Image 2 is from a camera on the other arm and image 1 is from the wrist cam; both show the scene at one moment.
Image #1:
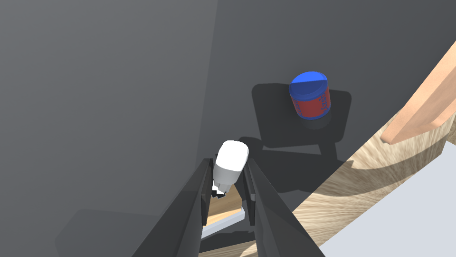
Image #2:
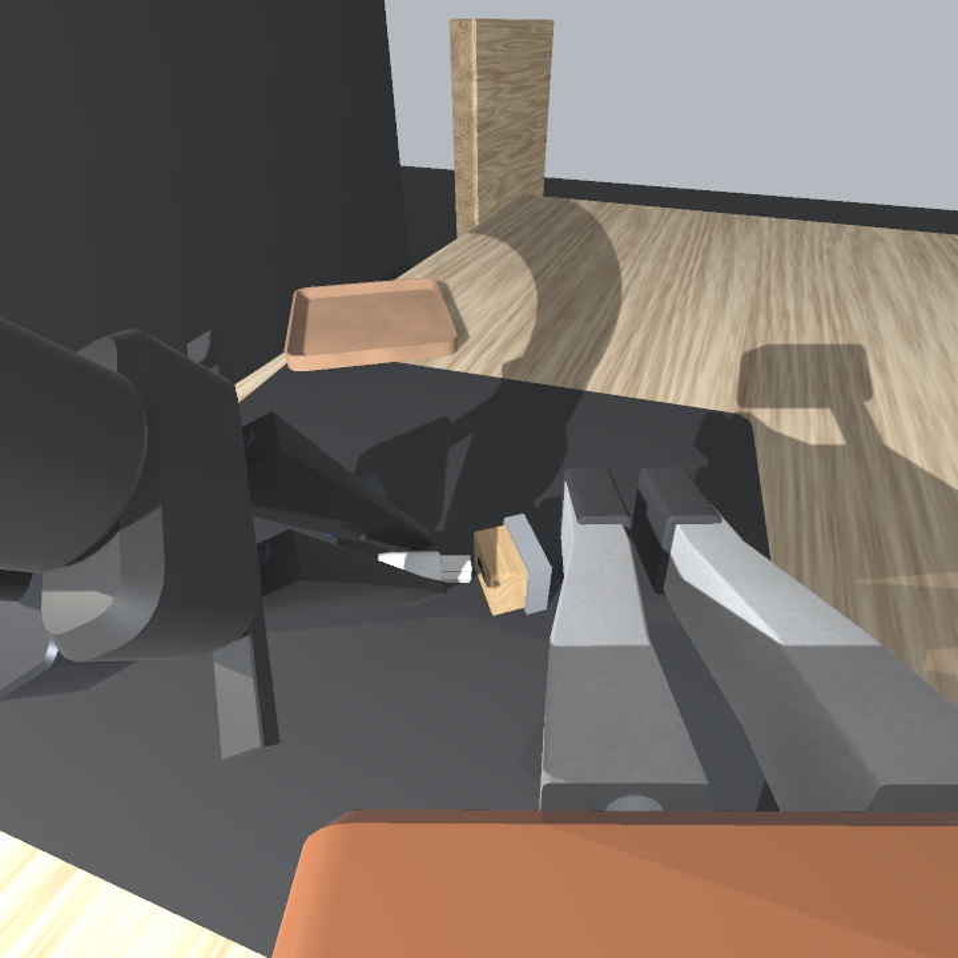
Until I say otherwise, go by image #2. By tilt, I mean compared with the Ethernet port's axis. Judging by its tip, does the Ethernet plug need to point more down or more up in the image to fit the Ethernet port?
up
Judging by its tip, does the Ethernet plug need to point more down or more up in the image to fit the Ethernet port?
up
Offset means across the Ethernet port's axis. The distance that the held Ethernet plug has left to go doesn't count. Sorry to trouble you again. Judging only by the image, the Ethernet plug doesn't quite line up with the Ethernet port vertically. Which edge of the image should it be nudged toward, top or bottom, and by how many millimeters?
Bottom, 1.2 mm
